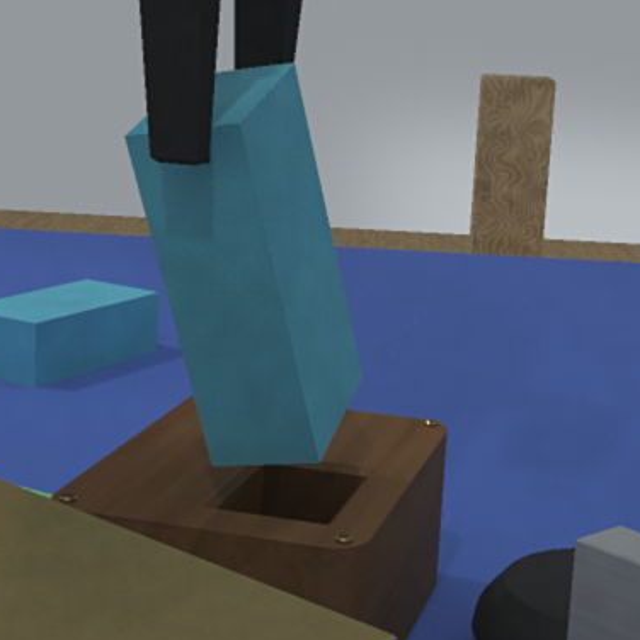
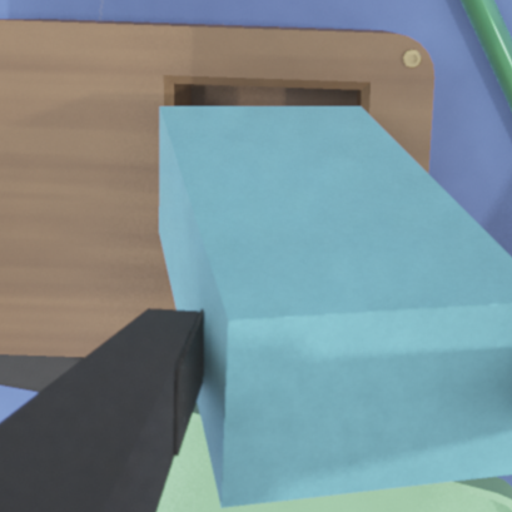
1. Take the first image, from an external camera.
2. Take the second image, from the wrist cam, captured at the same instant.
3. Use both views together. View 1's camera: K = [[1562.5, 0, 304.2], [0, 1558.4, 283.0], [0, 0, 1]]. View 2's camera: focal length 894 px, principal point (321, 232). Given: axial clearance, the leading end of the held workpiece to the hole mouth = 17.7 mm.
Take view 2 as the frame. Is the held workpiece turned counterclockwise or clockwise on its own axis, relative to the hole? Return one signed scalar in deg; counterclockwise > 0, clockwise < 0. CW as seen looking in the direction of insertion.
-1.2

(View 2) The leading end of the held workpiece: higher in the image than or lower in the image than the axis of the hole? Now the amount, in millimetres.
Lower, 2 mm

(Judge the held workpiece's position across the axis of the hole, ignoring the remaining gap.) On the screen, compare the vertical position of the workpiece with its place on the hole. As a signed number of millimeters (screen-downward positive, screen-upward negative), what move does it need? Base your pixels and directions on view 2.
-2 mm

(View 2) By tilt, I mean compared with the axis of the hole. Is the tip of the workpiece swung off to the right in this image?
No.

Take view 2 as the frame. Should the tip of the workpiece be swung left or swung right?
It should be swung right.

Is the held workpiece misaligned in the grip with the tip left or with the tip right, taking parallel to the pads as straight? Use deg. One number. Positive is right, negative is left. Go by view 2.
-15.5

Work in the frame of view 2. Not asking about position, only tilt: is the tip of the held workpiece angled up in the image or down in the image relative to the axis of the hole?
Up

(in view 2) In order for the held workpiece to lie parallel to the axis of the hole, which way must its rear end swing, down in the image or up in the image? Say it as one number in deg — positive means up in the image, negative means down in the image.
+11.2

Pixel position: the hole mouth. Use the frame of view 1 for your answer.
(292, 486)

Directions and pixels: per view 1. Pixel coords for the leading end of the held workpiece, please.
(290, 420)

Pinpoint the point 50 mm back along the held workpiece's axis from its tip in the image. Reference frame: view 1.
(247, 244)

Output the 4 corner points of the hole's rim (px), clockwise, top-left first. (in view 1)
(211, 505), (264, 455), (367, 469), (324, 521)

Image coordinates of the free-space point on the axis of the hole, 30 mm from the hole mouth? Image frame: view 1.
(298, 375)

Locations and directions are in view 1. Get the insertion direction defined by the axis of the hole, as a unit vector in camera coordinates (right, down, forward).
[-0.05, 0.98, 0.20]

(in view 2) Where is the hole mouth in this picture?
(265, 149)

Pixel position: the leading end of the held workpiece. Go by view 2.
(259, 169)

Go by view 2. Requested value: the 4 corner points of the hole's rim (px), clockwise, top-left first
(172, 84), (361, 90), (356, 213), (173, 207)

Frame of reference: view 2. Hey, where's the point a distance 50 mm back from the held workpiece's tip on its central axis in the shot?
(316, 273)

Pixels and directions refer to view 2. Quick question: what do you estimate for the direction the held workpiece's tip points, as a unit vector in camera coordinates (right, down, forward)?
[-0.25, -0.41, 0.88]

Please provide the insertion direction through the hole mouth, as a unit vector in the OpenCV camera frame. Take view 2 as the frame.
[0.01, -0.24, 0.97]

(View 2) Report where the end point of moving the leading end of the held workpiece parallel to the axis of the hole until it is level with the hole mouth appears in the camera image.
(265, 156)

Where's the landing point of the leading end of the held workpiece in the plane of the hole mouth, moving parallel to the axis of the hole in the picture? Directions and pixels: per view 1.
(286, 485)
